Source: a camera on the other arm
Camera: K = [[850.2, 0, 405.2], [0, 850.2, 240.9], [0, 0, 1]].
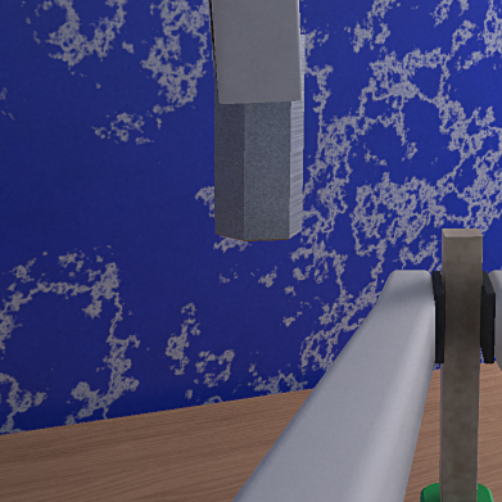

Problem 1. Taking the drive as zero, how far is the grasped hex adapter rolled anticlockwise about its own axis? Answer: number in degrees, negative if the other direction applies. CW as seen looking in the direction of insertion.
-12.1
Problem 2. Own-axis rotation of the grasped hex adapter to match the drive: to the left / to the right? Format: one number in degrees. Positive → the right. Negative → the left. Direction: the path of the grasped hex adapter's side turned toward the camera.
12.1
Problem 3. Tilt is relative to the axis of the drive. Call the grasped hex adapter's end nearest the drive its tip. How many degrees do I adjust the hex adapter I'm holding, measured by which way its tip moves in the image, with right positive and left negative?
2.4°
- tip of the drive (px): (462, 232)
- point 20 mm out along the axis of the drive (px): (464, 113)
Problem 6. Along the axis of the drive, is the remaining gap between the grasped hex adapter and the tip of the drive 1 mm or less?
yes
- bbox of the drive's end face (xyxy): [441, 228, 483, 236]
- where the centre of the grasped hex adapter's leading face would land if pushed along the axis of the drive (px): (259, 236)
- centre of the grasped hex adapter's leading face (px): (259, 233)
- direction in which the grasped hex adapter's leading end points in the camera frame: [-0.04, 0.98, 0.21]
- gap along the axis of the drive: 0.5 mm
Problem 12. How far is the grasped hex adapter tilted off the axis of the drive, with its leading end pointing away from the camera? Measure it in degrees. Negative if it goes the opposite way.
-1.3
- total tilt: 2.8°
